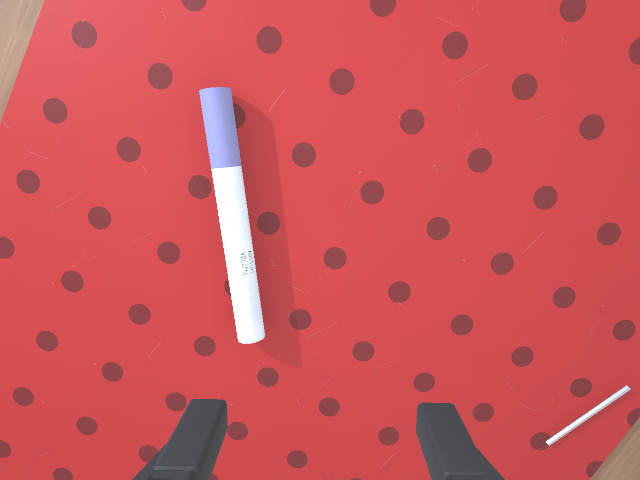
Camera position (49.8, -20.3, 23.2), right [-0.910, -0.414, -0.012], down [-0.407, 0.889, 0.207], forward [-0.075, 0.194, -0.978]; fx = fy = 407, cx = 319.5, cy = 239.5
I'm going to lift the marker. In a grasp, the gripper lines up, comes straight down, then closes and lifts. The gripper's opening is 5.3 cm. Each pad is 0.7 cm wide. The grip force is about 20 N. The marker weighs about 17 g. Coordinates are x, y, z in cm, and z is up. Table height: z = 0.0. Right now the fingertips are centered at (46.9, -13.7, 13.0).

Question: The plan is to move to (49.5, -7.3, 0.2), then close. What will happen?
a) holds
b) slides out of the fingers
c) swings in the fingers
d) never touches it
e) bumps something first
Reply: d

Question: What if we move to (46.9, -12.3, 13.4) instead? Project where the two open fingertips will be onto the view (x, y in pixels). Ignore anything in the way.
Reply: (206, 462) and (396, 466)
